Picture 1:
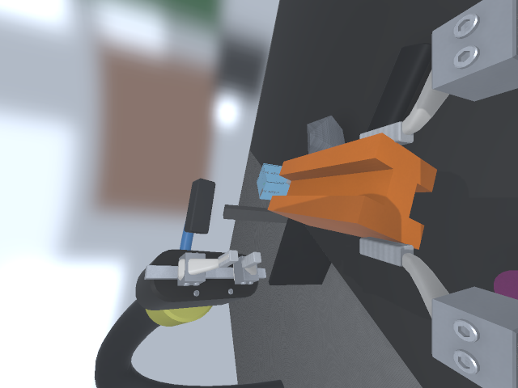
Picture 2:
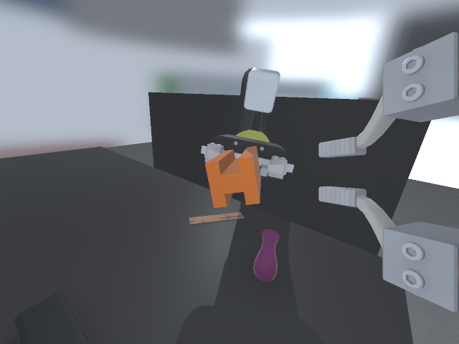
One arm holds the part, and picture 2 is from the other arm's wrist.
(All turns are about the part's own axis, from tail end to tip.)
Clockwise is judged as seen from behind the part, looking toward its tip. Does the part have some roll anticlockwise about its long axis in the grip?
no
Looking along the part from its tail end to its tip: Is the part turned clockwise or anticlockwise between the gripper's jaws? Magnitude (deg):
clockwise, 20 degrees
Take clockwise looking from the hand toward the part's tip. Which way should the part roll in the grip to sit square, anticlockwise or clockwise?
anticlockwise
